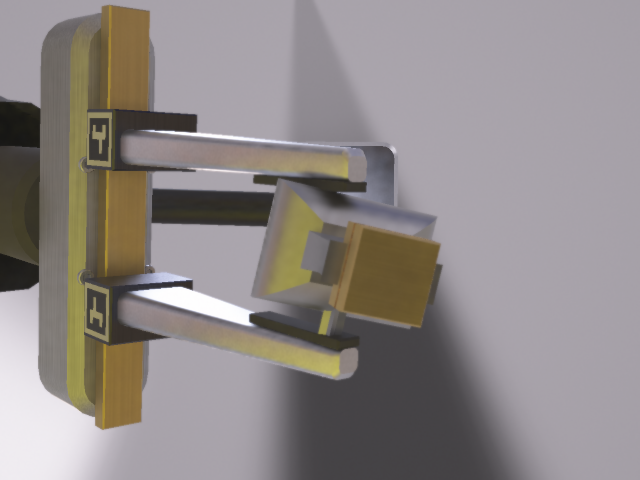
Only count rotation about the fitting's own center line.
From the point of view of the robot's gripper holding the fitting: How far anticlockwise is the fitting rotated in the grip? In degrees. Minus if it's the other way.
11

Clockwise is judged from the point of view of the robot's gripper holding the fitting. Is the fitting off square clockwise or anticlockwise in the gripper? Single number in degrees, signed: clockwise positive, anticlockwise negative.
-11

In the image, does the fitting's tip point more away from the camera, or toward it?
toward
